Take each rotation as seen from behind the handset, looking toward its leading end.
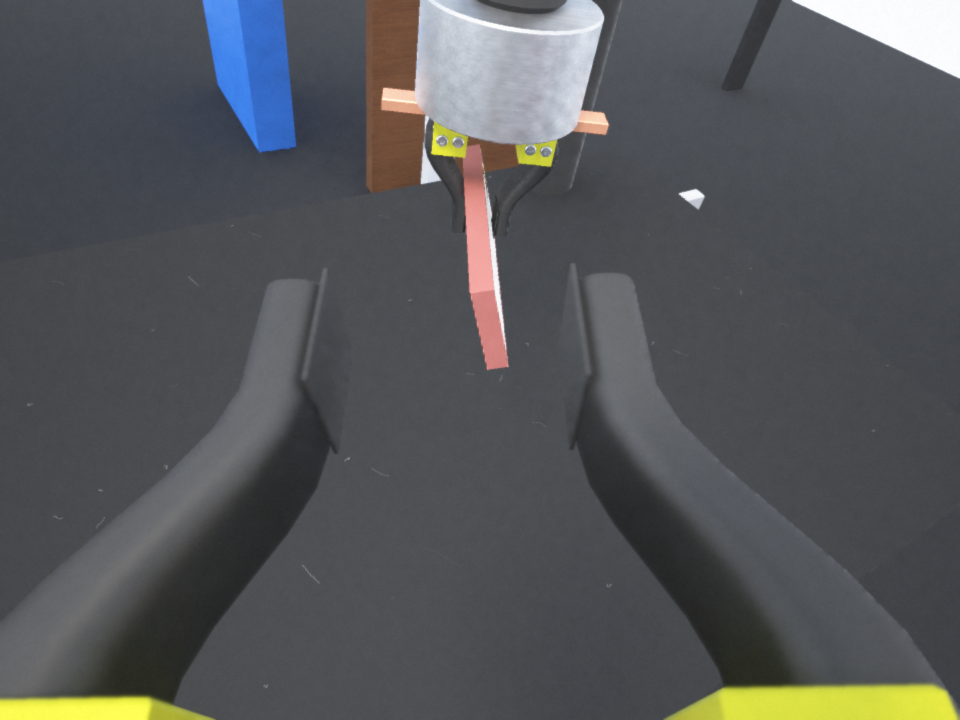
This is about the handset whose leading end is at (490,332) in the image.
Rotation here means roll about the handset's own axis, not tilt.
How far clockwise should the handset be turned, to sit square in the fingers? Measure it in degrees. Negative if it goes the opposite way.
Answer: -17
